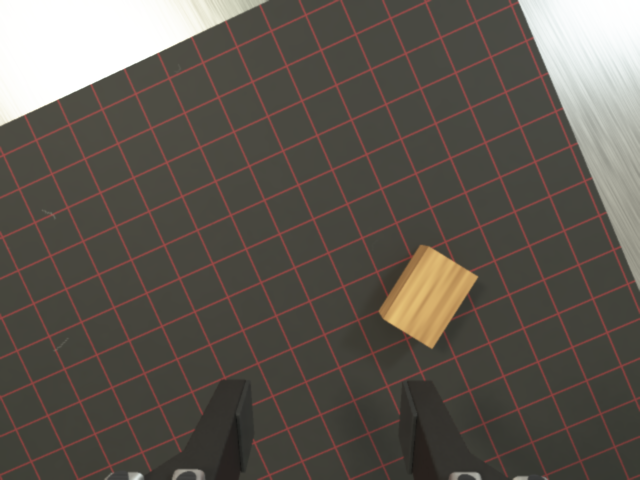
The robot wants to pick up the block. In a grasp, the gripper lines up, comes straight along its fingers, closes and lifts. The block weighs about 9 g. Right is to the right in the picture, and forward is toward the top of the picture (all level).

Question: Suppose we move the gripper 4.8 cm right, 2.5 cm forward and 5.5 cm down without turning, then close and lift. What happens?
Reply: It's held firmly, and lifts cleanly.

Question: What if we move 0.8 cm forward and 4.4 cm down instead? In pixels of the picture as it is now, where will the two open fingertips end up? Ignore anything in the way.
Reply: (272, 340) and (379, 341)

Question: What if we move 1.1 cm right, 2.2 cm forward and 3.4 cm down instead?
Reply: (295, 315) and (409, 316)
